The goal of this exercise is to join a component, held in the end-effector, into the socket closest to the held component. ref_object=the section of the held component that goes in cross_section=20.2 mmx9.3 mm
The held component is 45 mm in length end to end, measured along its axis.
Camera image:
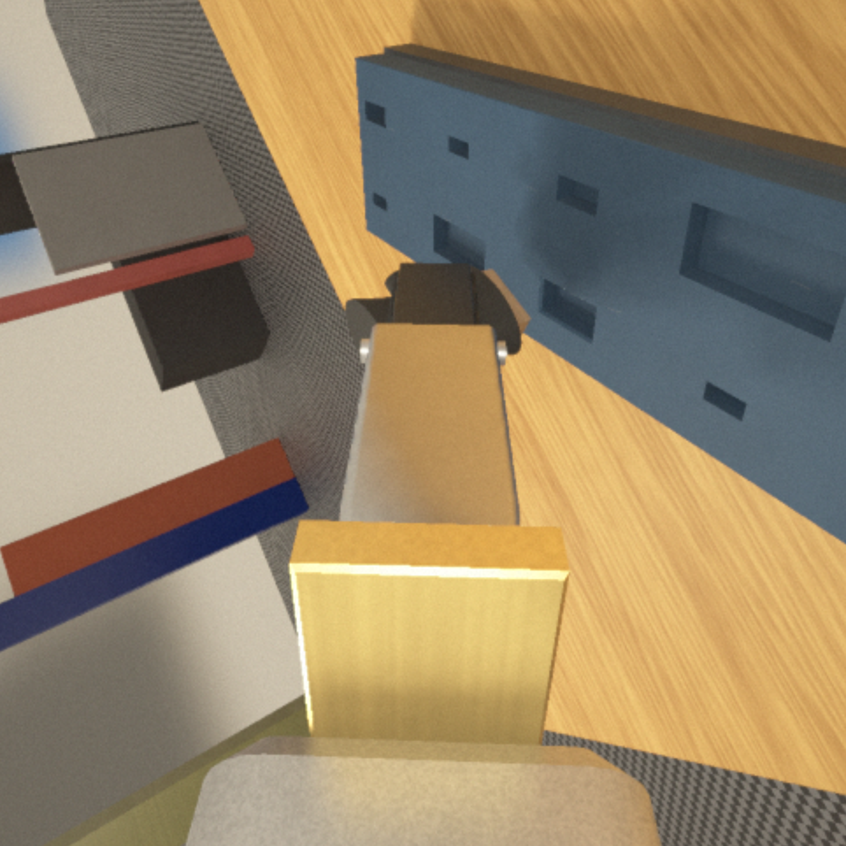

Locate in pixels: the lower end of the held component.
(506, 303)
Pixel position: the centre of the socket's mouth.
(565, 309)
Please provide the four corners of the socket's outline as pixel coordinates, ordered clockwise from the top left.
(541, 279), (594, 308), (590, 340), (539, 310)
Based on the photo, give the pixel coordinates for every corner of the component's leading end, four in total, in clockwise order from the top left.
(493, 270), (531, 318), (520, 337), (484, 289)
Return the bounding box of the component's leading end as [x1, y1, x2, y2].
[484, 270, 531, 337]
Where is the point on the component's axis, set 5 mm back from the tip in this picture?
(493, 308)
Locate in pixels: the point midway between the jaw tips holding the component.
(433, 323)
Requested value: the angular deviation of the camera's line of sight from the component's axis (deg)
54°
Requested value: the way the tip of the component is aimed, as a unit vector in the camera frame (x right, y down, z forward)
[0.84, -0.27, 0.47]
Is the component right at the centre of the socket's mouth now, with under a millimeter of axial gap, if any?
no
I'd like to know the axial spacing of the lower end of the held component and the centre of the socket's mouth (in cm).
1.20 cm
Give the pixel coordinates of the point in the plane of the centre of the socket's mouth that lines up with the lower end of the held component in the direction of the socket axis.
(538, 292)
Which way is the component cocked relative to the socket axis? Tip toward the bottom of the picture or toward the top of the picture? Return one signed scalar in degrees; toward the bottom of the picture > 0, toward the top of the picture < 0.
1
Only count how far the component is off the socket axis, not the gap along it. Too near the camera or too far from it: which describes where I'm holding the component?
Too far from it.
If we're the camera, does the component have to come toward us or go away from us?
toward us
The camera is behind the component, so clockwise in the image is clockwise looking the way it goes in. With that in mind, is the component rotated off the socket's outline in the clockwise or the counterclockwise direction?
It's rotated off in the clockwise direction.
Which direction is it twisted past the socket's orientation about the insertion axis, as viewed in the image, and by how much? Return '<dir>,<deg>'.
clockwise,25
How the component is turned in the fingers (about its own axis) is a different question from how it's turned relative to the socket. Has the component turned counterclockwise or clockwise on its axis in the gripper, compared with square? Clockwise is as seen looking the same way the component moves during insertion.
clockwise
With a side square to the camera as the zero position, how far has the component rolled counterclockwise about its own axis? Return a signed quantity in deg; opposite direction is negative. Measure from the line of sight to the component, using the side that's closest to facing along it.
30
